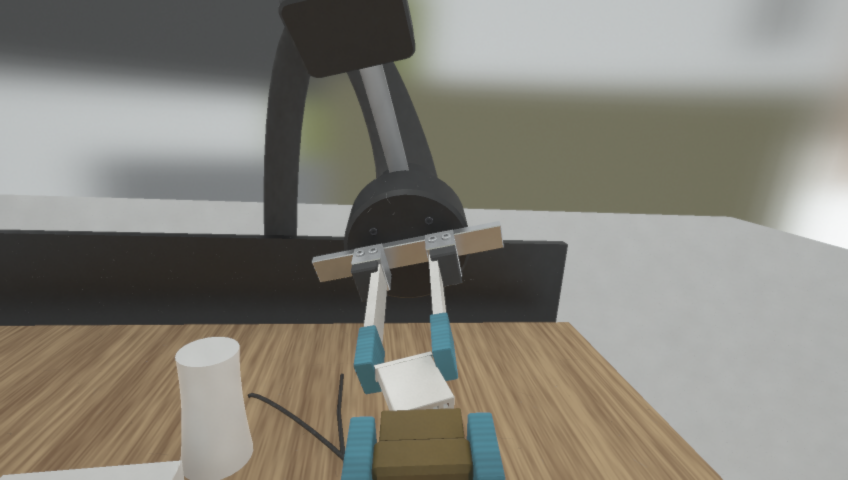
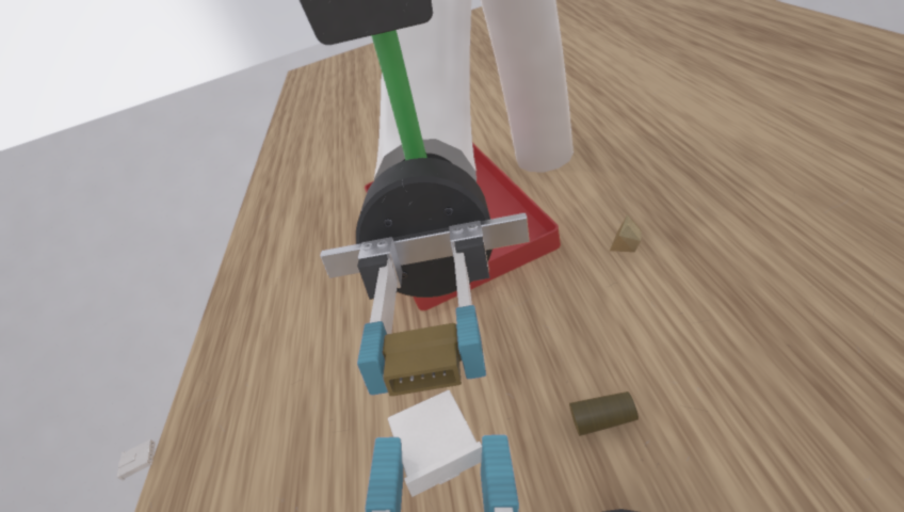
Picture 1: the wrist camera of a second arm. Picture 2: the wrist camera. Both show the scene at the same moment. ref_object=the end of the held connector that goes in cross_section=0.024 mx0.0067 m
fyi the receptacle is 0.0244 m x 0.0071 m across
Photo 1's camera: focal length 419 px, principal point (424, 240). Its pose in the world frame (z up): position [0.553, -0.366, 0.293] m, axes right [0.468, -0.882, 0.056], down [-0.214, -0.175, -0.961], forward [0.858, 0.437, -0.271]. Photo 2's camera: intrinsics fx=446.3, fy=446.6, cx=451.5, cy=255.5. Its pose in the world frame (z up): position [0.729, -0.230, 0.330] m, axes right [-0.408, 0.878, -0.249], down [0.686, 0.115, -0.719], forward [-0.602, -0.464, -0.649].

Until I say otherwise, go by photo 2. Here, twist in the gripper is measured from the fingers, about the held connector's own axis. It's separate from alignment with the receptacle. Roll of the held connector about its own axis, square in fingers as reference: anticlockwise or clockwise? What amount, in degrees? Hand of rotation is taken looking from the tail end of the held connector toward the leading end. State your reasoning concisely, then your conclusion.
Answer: Across its leading end, its midline runs from (389, 423) to (451, 395)
Square in the fingers, that would run from (388, 418) to (451, 400)
So it's rolled about 13° anticlockwise
Answer: anticlockwise, 13°
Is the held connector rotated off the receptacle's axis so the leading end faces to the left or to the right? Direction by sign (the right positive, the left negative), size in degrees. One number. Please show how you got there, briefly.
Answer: Leading end at (420, 409)
20 mm back along its center line: (439, 453)
If it were straight, that would be at (419, 458)
The difference has a component of 19.6 px to the right
At about 3.08 px/mm, that's 19.6 / 3.08 = 6.4 mm
Its tail end leans asin(6.4 / 20) = 19° that way, so its leading end points to the left
Answer: -19
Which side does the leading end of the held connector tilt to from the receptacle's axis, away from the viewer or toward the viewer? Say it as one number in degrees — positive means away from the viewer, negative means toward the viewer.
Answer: 4
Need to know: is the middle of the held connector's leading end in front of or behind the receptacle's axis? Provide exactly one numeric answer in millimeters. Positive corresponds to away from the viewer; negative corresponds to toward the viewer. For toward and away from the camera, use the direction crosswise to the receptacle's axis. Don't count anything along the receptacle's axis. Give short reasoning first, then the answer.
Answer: Photo 2: leading end at (420, 409), receptacle at (422, 381)
Photo 1: leading end at (425, 411), receptacle at (421, 420)
Let g be the gap along the axis, d the offset away from photo 2's camera, and s the offset to the right in photo 2
s ≈ -0.4 mm
In photo 2 it looks 9.8 mm out along the axis: 0.73 g + 0.69 d = 9.8
In photo 1 it looks 2.8 mm out along the axis: 0.76 g - 0.63 d - 0.15 s = 2.8
Solving: g = 8.2 mm, d = 5.5 mm
Answer: 5.5
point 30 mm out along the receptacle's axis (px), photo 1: (419, 360)
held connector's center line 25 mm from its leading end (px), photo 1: (404, 368)
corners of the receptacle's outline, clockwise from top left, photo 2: (388, 379), (453, 369), (456, 382), (393, 392)
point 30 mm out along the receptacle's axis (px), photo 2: (421, 453)
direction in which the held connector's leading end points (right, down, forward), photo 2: [-0.36, -0.43, 0.83]
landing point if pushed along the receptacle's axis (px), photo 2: (421, 391)
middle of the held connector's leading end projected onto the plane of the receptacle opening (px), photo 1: (426, 430)
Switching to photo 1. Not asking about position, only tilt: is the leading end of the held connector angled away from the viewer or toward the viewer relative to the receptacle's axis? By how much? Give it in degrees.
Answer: 0°
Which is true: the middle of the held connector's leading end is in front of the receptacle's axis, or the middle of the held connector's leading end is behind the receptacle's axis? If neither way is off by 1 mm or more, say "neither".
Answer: behind
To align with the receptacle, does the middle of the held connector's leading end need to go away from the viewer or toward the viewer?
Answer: toward
